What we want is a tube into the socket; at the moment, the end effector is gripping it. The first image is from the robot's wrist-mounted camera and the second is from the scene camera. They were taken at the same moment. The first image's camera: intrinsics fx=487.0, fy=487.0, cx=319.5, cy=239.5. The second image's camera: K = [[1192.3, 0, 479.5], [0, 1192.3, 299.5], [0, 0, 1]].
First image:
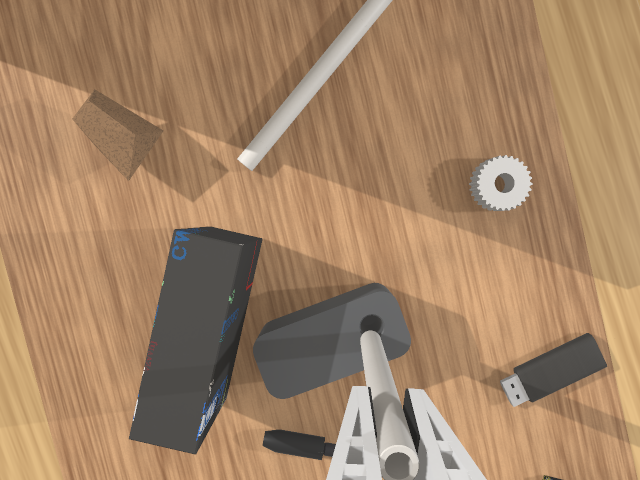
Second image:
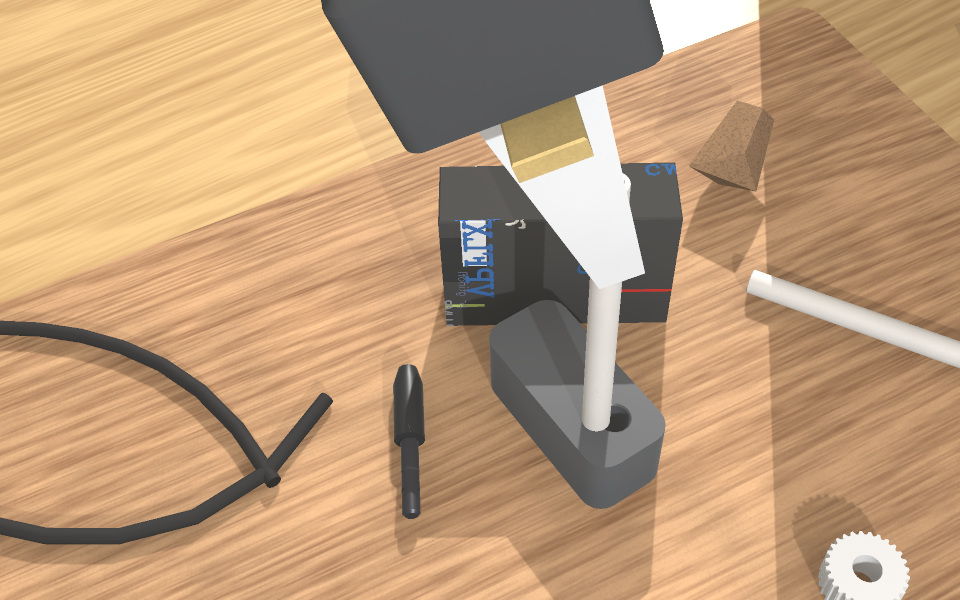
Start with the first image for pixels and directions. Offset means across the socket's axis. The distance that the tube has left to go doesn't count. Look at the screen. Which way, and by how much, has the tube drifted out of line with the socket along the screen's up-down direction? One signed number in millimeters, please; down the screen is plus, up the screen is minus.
+6.3 mm

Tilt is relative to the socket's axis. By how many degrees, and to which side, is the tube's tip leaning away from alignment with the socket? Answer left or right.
2 degrees, right

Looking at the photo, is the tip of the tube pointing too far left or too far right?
It's pointing too far right.

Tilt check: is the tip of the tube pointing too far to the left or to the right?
right

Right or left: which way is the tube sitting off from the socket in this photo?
left

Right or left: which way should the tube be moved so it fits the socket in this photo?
right
